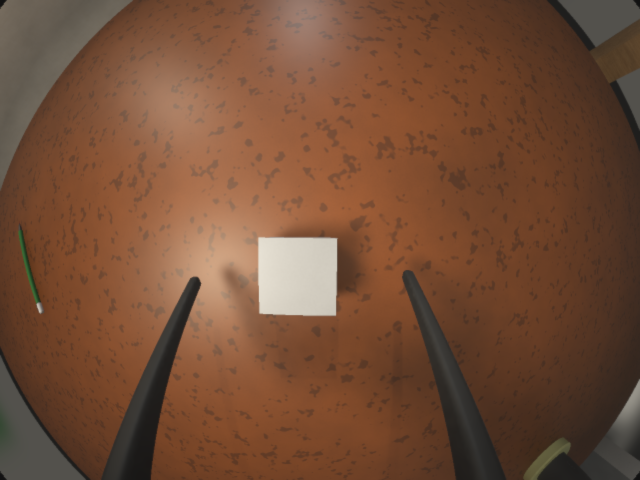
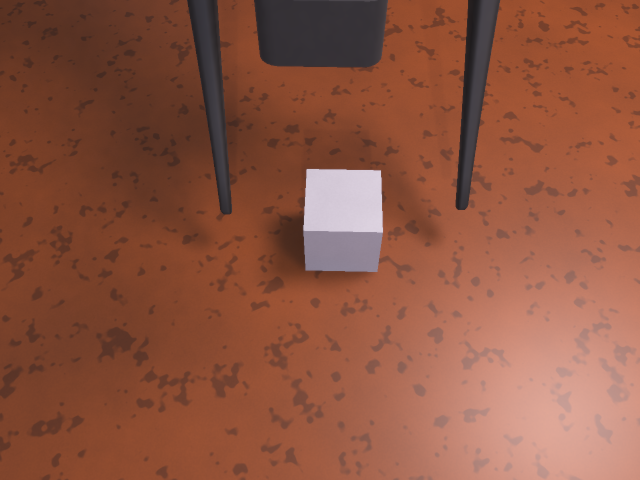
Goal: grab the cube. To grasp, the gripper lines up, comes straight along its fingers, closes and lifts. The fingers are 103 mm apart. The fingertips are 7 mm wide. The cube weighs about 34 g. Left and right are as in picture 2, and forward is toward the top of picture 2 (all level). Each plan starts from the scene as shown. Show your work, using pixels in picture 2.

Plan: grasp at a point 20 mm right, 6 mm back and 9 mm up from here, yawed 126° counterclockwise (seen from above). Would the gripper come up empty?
Open fingertips: (320, 138) and (472, 291)
Their height above the table: 30 mm
Way in: clear.
The fingers overlap it by 7 mm from their tips.
They meet a corner or a slope.
That's too steep for friction to hold.
Answer: Yes

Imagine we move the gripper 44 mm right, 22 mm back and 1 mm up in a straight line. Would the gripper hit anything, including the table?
Path of the gripper's tip: (344, 210) to (445, 249)
Height above the table: 21 mm to 22 mm
After 39 mm, a finger hits the cube at (305, 243).
Answer: Yes.
